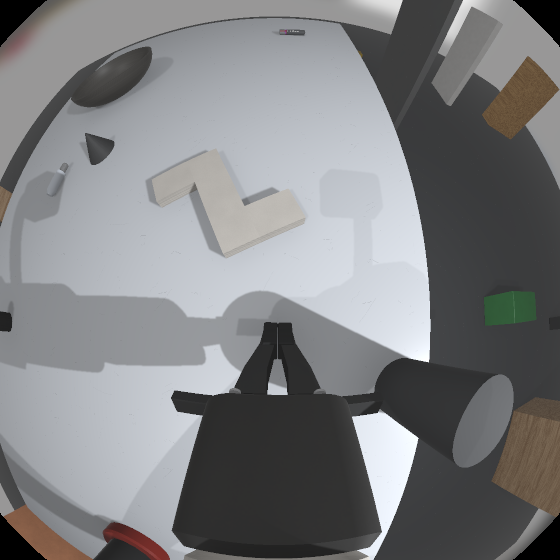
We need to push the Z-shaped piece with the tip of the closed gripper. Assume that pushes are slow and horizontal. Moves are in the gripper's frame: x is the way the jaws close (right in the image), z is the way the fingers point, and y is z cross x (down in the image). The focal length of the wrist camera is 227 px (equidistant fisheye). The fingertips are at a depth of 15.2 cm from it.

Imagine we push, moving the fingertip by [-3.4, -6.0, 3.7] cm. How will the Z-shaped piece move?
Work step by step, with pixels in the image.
The push goes from [277, 330] to [233, 233].
In the image, it goes mostly up.
The center of mass is at [219, 196].
The push's line passes through the center of mass.
Pushing up, through the center of mass, slides it with almost no turn.
Answer: It slides along with almost no turn.
